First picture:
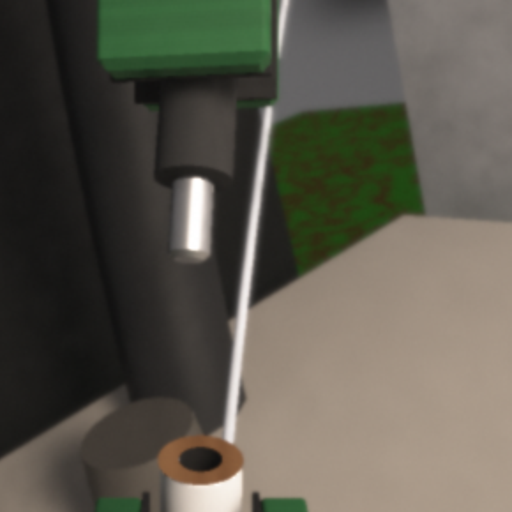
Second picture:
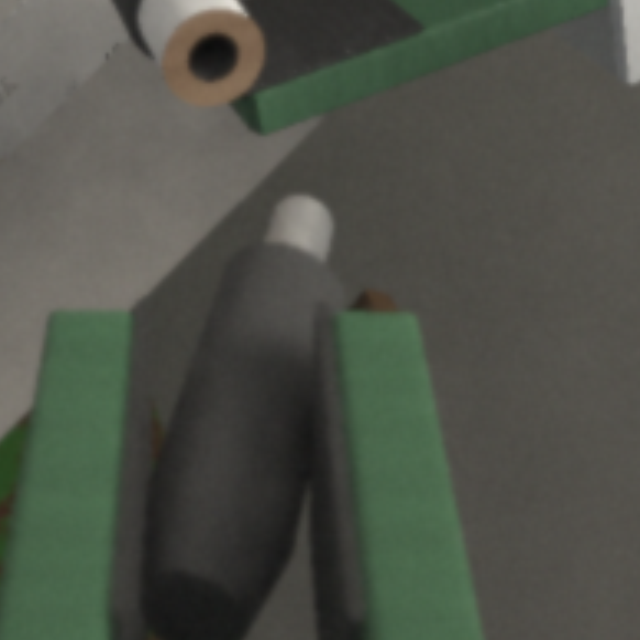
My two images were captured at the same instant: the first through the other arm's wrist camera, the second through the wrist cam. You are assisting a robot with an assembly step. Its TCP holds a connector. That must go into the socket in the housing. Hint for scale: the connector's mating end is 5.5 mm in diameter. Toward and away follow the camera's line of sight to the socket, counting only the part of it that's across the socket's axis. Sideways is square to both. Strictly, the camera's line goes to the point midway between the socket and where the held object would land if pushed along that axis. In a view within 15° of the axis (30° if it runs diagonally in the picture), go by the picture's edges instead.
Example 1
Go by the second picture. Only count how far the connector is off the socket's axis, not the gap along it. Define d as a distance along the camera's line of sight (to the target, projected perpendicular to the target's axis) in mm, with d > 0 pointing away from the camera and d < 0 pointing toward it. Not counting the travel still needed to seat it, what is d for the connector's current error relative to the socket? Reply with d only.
1.5

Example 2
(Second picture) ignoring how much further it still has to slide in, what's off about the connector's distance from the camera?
it's too far

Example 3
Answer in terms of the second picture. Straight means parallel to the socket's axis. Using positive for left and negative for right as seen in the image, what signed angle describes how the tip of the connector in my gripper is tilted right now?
-27.3°
